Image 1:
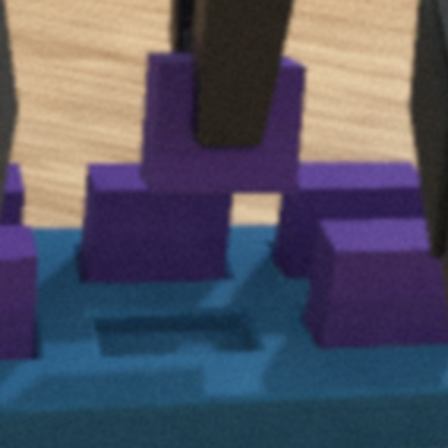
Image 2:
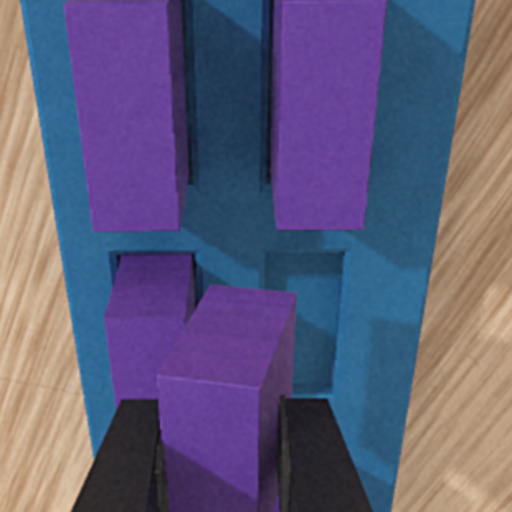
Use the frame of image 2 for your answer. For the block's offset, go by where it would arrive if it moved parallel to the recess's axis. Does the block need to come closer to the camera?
No.
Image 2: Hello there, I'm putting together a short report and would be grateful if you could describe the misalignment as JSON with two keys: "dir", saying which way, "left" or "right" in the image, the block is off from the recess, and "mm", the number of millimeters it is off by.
{"dir": "left", "mm": 9.7}
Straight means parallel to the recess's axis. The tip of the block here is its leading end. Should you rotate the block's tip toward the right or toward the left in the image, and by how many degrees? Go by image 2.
Toward the left, 13°
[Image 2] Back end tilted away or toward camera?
toward
